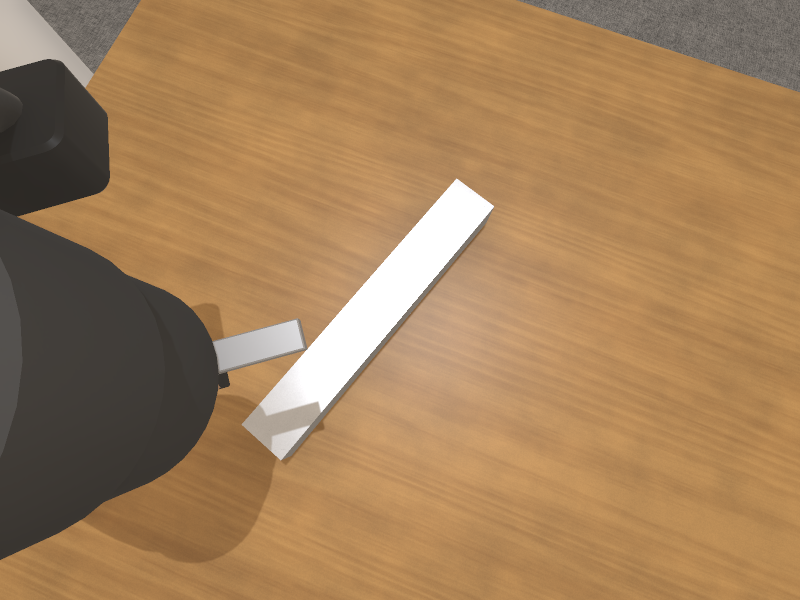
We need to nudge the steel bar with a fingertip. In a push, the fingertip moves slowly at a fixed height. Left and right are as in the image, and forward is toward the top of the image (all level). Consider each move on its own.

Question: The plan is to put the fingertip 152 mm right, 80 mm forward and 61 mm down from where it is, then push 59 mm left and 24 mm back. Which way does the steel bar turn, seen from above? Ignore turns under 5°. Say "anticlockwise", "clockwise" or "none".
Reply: anticlockwise

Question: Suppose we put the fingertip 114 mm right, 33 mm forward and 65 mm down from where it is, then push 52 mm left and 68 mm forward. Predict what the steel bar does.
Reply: It slides, and turns counterclockwise by about 30° (seen from above).

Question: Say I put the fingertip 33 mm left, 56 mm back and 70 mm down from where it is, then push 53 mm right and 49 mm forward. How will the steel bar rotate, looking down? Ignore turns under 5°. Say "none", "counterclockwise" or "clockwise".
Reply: none

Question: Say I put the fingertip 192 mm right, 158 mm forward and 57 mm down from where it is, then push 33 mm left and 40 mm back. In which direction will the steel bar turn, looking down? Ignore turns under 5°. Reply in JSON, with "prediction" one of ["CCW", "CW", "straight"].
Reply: {"prediction": "straight"}

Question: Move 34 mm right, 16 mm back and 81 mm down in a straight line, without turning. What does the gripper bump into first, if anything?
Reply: The steel bar

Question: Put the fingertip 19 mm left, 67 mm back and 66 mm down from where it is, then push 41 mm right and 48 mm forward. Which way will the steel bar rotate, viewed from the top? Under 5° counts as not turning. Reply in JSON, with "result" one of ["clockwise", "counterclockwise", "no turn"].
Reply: {"result": "no turn"}

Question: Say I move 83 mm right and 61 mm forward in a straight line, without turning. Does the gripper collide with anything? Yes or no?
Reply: No
